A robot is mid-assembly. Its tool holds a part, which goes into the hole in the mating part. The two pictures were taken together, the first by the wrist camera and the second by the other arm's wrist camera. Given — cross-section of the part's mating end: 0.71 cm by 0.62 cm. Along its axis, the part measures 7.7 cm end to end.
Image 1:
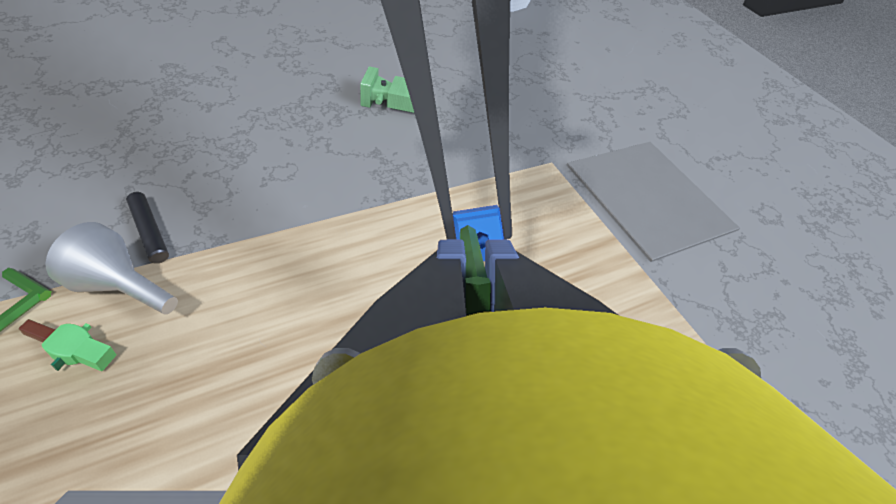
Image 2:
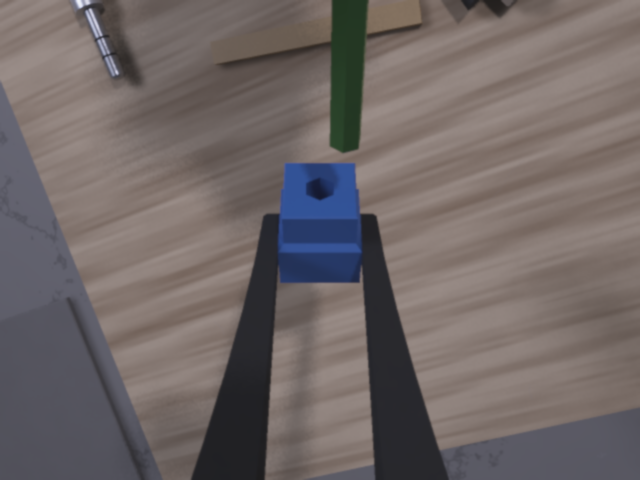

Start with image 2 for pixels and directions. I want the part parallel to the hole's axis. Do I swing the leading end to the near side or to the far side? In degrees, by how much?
Far side, 2 degrees
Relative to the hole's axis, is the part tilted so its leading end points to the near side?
Yes
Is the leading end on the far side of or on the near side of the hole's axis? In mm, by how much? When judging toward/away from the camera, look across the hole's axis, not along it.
Near side, 7.7 mm
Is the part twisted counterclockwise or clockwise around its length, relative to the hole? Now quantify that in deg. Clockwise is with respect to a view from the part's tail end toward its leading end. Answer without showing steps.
Clockwise, 9 degrees
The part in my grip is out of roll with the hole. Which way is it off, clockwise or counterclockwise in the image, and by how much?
Clockwise, by 9°.
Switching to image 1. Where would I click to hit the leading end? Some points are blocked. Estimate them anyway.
(467, 233)
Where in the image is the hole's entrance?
(480, 240)
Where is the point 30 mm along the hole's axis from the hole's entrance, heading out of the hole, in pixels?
(485, 255)
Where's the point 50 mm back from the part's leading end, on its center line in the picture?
(473, 268)
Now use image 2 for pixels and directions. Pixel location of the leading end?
(345, 144)
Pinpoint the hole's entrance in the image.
(320, 188)
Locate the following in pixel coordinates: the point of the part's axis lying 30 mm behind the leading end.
(350, 12)
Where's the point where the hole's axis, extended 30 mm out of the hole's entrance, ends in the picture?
(320, 88)
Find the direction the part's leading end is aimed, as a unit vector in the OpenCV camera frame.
[0.00, 0.67, 0.74]
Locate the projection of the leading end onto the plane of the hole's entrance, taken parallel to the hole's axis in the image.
(342, 212)
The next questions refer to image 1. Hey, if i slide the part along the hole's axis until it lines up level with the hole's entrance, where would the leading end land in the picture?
(466, 224)
